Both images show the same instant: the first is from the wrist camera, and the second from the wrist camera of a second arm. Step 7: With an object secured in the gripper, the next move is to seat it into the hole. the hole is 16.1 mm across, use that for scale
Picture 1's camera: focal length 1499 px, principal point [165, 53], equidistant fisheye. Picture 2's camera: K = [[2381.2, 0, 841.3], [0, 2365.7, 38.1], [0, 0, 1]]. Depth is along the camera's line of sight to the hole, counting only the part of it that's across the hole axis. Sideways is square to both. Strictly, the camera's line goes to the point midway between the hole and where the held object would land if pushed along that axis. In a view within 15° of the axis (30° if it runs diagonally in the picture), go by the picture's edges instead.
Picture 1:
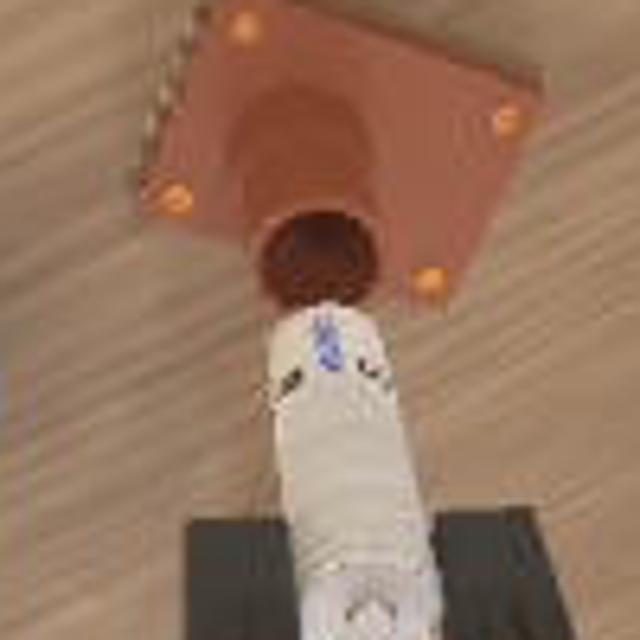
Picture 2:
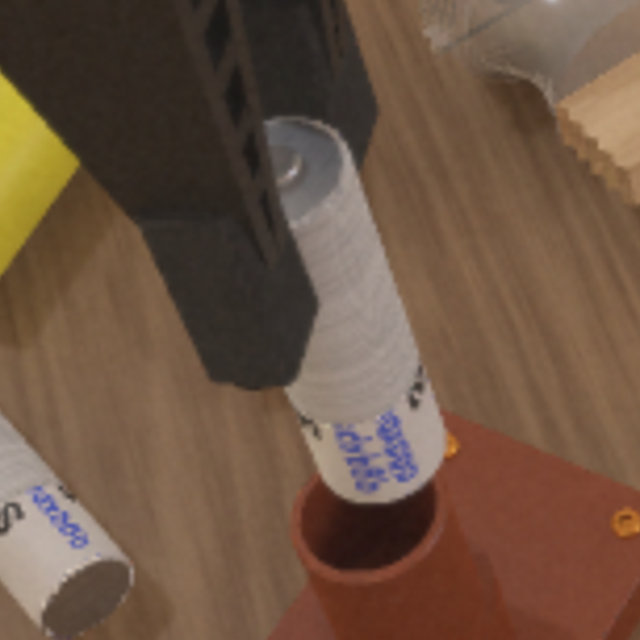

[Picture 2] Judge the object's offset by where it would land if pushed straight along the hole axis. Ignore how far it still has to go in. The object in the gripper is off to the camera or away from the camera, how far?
To the camera, 3 mm.

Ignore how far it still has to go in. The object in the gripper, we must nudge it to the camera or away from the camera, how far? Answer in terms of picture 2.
Away from the camera, 3 mm.

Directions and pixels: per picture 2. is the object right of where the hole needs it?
yes

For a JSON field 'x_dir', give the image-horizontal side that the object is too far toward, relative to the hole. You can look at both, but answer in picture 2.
right

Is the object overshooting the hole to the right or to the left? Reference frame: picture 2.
right
